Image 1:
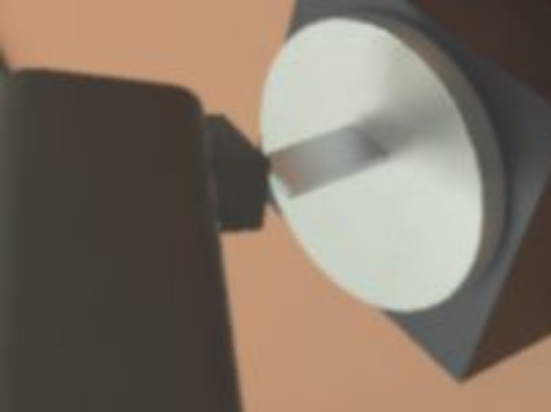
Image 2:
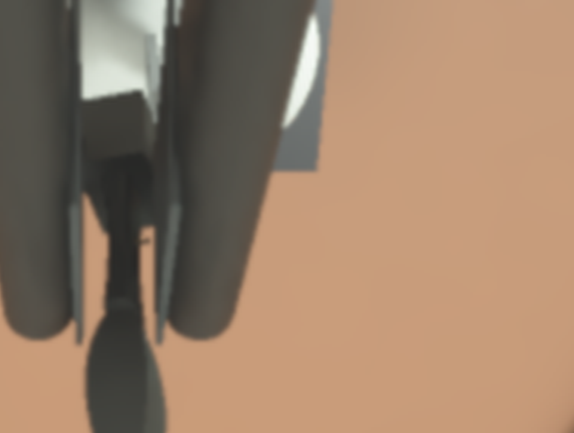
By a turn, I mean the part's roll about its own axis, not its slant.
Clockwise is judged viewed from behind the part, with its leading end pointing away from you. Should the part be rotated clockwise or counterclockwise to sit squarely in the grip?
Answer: clockwise
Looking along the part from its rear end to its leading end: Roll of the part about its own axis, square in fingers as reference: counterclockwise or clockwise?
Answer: counterclockwise
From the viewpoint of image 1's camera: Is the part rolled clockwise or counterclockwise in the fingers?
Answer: counterclockwise
